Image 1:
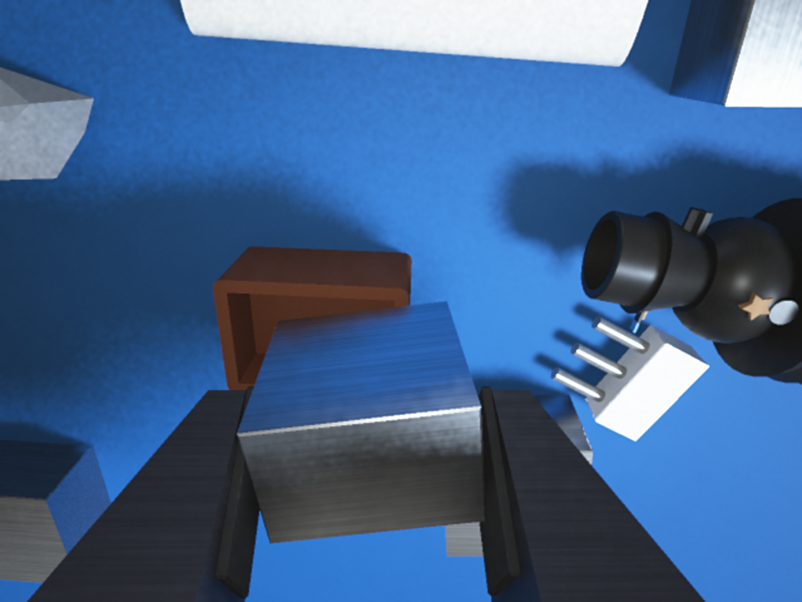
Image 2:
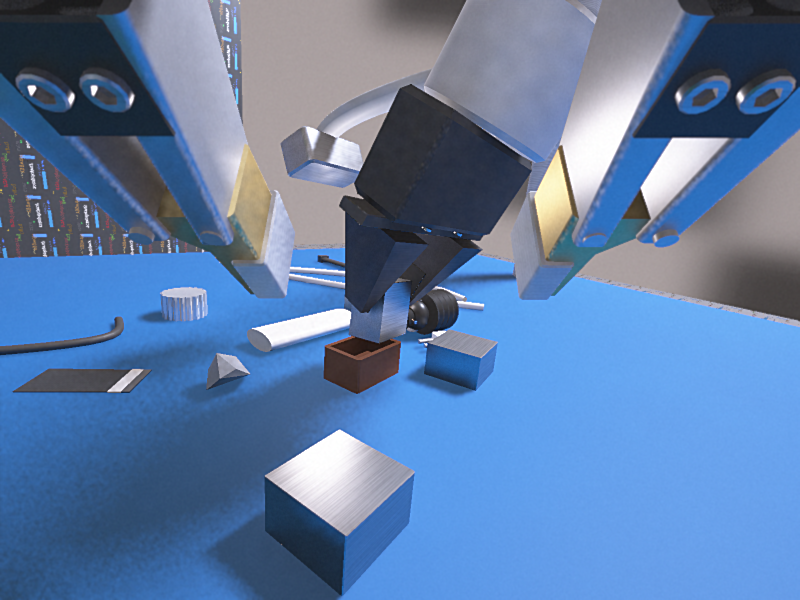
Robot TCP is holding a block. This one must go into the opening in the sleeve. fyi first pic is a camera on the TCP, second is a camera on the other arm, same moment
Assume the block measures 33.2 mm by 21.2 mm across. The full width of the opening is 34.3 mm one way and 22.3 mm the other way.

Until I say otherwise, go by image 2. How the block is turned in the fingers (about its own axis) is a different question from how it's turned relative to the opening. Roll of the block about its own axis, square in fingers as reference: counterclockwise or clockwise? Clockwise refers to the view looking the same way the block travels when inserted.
counterclockwise
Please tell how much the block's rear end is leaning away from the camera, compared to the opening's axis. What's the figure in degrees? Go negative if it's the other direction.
5.5
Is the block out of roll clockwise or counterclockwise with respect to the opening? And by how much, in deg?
counterclockwise, 7.7°
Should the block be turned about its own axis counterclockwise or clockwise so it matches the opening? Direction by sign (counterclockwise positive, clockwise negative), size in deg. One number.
-7.7
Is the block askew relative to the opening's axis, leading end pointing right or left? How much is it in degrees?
left, 2.7°
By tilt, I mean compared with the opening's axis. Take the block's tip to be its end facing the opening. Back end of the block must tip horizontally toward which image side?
Left
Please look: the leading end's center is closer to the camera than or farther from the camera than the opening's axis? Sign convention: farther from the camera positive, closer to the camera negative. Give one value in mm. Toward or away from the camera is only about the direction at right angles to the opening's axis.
9.4
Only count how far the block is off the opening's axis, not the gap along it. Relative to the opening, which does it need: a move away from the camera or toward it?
toward
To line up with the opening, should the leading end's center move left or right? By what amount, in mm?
left, 8.0 mm
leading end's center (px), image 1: [369, 356]
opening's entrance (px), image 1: [312, 344]
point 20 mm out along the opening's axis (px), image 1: [288, 402]
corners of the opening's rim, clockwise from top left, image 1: [226, 292], [394, 300], [392, 392], [238, 383]
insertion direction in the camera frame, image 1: [0.08, -0.44, 0.90]
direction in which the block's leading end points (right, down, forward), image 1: [-0.02, -0.42, 0.91]
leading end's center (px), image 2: [378, 334]
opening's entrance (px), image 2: [364, 344]
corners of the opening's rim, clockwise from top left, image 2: [329, 346], [368, 332], [396, 342], [358, 357]
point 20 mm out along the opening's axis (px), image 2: [366, 312]
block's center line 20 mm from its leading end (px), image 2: [381, 302]
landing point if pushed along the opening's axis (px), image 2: [377, 339]
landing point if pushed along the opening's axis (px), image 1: [370, 349]
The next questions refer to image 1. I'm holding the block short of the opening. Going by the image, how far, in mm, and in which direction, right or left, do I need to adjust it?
12.0 mm, left
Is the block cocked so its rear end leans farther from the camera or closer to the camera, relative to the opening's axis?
closer
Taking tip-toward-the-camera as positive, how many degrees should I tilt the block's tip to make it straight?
2.9 degrees
